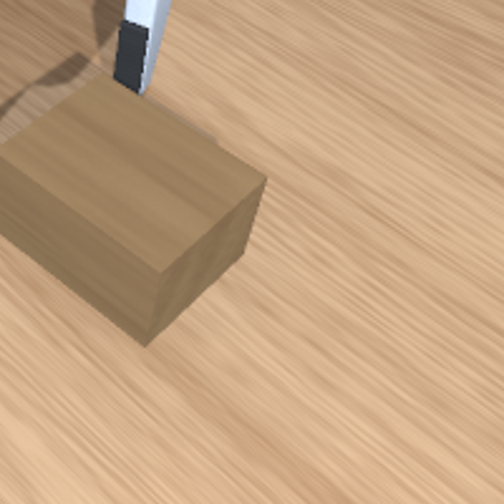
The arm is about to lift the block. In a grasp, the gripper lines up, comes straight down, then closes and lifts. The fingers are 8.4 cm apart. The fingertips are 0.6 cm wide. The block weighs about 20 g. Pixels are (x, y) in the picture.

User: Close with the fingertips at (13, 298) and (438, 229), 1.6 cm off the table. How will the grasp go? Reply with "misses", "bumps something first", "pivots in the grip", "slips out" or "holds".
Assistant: slips out
